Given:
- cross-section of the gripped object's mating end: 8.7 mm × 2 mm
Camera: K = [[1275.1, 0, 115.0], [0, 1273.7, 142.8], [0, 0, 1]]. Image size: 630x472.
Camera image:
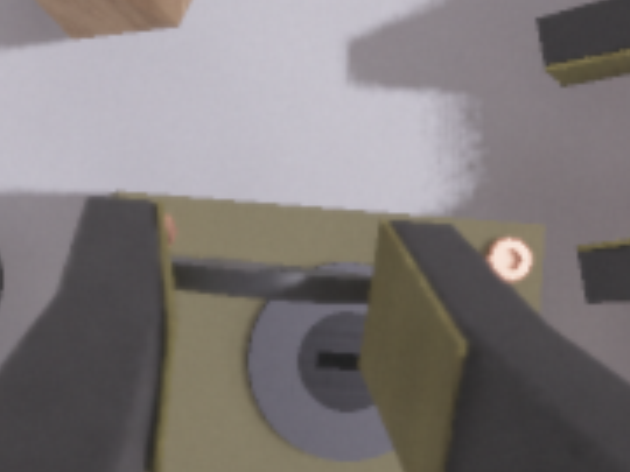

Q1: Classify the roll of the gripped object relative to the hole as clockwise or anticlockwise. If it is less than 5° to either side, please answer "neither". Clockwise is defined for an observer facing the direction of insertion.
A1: neither
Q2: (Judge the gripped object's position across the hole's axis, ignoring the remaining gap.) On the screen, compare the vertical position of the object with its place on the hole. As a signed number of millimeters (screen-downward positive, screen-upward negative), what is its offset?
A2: -14.4 mm
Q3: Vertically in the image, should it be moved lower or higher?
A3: Lower
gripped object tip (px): (226, 264)
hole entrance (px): (347, 361)
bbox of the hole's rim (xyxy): [315, 351, 379, 372]
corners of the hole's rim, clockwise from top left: (316, 351), (379, 355), (378, 372), (315, 367)
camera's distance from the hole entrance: 19.2 cm
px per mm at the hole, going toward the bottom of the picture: 6.9
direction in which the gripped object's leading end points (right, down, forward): [-0.02, 0.05, 1.00]
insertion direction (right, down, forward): [-0.03, 0.04, 1.00]
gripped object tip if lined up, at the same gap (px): (352, 364)
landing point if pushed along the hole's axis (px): (224, 263)
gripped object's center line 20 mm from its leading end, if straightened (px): (245, 272)
